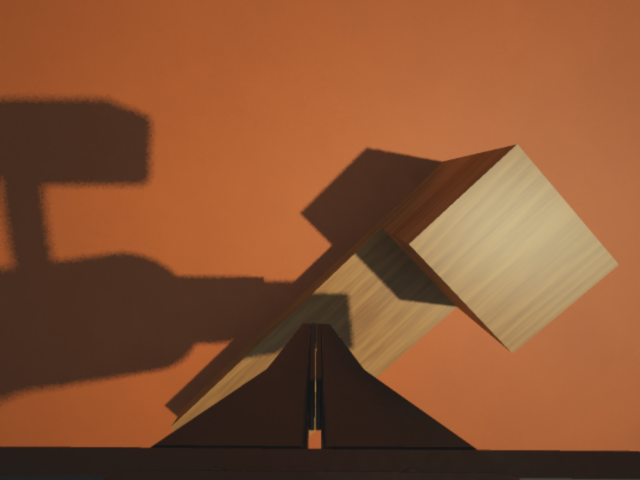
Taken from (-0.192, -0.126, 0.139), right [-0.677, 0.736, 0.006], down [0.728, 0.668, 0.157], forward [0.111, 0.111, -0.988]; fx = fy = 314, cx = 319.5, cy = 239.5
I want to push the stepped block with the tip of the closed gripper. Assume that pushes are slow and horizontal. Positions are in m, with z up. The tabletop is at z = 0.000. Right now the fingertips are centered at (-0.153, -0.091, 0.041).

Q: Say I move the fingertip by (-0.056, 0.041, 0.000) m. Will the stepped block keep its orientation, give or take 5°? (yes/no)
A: yes
